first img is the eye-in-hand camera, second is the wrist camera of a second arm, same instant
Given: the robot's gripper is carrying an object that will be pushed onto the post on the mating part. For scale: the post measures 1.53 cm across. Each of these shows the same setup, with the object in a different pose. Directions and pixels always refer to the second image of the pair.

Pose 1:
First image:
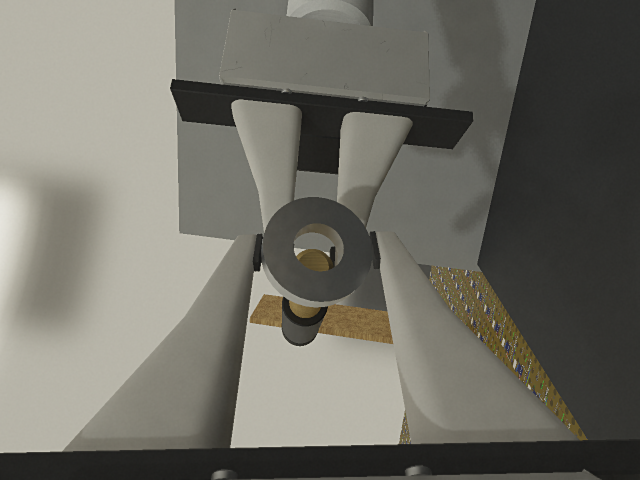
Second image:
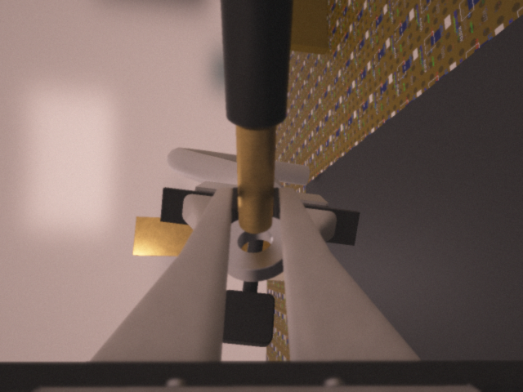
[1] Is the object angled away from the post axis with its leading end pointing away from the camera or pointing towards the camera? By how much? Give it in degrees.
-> Away, 0.1°
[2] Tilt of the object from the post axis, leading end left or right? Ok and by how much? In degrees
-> Left, 7.2°
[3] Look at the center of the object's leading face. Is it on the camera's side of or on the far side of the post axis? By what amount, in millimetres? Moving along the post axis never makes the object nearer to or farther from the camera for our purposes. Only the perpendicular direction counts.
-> Camera's side, 2 mm
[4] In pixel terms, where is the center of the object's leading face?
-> [254, 239]
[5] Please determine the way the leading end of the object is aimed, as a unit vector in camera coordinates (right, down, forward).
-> [-0.12, -0.80, -0.58]

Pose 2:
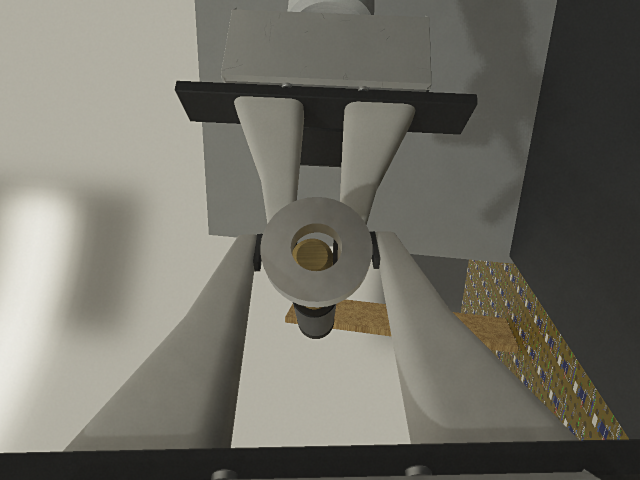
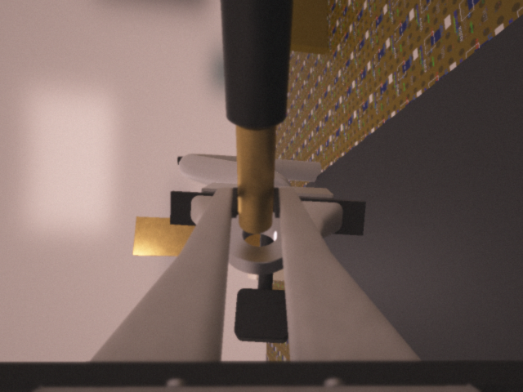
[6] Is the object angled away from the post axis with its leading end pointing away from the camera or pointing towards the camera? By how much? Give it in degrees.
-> Towards, 0.5°
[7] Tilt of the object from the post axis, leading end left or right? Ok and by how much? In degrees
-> Right, 0.2°
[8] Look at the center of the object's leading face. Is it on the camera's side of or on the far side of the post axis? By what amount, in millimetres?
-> Far side, 2 mm
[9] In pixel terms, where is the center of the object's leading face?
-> [259, 234]
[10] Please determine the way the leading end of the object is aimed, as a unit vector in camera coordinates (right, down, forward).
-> [0.01, -0.80, -0.60]
